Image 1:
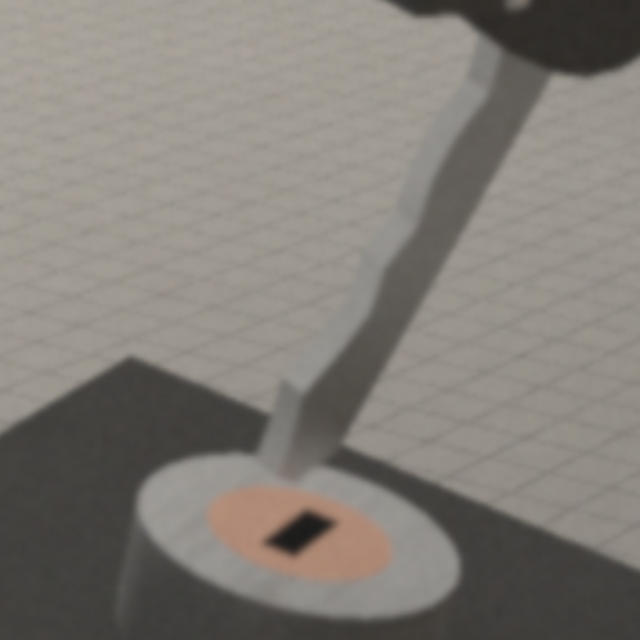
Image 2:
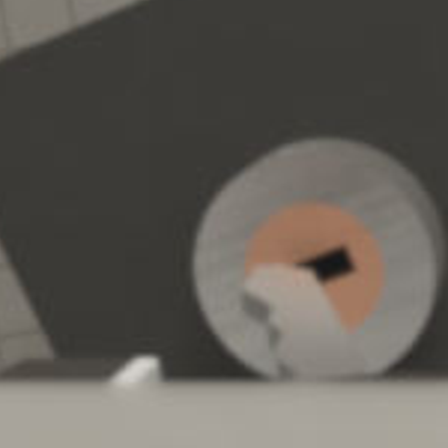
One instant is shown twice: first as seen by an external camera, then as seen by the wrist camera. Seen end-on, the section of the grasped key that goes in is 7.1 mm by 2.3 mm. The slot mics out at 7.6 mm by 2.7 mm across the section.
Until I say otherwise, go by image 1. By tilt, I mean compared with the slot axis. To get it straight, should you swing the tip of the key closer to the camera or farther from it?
farther

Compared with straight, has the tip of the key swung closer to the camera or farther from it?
closer

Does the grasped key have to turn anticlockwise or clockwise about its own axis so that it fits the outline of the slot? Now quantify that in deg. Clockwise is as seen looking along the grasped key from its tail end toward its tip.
Anticlockwise, 21°

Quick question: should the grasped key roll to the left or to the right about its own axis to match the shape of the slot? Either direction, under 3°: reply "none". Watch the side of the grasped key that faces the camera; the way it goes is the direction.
Right

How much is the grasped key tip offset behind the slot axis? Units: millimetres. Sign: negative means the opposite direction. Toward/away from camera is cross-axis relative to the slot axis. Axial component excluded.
-2.0

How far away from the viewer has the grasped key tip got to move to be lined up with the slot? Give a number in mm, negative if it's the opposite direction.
2.0

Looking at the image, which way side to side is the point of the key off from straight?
Left

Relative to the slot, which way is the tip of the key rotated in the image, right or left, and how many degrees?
Left, 16 degrees
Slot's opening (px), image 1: (300, 533)
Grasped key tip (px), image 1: (275, 471)
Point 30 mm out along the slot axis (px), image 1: (395, 133)
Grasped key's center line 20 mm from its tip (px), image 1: (418, 218)
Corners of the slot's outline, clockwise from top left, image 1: (259, 543), (306, 508), (340, 523), (294, 558)
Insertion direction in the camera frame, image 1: [-0.28, 0.82, 0.50]
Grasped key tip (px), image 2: (267, 277)
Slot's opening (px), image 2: (314, 272)
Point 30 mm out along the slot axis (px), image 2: (241, 356)
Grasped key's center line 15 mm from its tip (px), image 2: (291, 326)
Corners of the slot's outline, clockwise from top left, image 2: (272, 273), (345, 244), (357, 270), (284, 299)
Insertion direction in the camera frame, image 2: [0.02, -0.24, 0.97]
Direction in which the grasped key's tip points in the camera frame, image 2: [-0.32, -0.29, 0.90]
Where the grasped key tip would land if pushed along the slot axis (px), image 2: (279, 265)
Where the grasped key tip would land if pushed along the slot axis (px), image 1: (260, 536)

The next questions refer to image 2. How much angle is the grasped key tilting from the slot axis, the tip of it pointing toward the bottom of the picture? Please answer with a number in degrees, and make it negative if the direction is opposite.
-4

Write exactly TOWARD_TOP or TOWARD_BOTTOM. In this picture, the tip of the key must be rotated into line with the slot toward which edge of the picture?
TOWARD_BOTTOM
